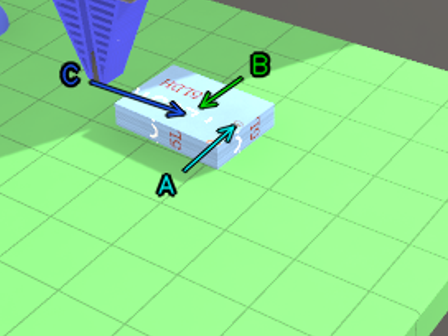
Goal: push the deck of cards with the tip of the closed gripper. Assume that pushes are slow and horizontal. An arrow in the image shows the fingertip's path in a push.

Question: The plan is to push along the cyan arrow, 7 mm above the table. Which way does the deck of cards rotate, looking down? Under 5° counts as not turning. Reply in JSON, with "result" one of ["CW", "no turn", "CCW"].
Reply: {"result": "CCW"}
